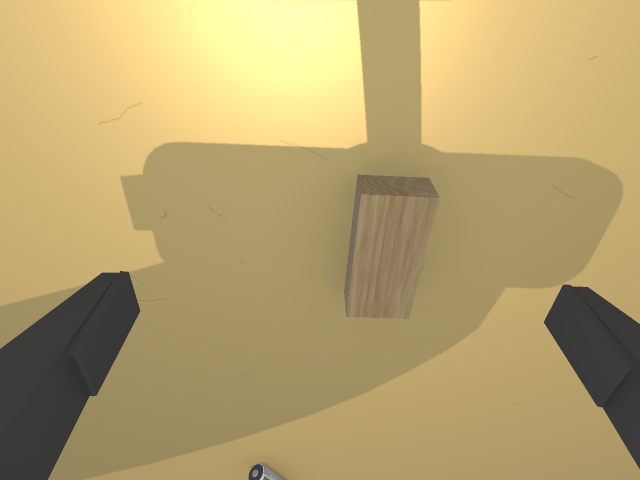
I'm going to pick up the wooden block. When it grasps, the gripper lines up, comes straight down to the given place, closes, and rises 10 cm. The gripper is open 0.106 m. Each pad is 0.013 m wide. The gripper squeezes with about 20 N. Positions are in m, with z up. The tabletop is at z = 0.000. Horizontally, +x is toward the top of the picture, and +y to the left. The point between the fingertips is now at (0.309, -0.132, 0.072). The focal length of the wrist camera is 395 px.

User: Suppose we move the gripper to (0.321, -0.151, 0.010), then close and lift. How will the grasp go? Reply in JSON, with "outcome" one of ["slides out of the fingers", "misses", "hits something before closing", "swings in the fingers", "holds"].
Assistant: {"outcome": "misses"}
